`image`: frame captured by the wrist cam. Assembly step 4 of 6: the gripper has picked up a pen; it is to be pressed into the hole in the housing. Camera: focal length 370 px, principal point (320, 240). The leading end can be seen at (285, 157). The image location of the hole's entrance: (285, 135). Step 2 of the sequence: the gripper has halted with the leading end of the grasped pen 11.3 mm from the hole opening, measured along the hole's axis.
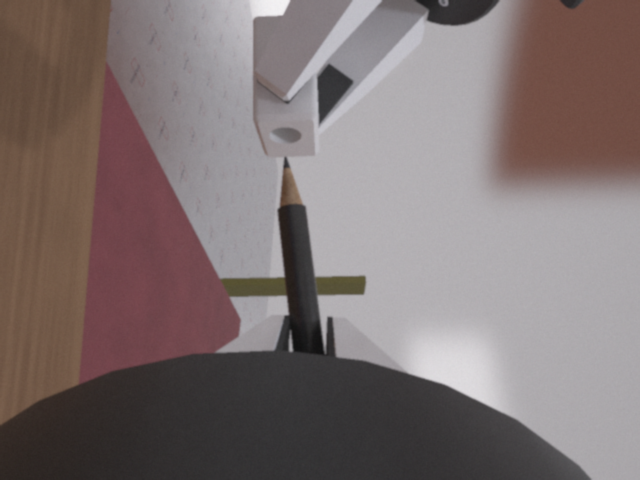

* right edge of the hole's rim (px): (301, 136)
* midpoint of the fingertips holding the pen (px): (307, 336)
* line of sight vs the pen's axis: 63°
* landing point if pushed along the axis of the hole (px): (284, 129)
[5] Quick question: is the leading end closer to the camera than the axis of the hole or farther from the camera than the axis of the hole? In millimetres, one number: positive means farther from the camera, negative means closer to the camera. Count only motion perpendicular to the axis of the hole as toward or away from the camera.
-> -4.6
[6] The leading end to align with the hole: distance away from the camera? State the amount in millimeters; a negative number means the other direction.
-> 4.6
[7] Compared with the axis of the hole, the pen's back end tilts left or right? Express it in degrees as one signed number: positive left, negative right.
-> -5
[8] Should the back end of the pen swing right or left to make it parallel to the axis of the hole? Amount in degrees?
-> left, 5°
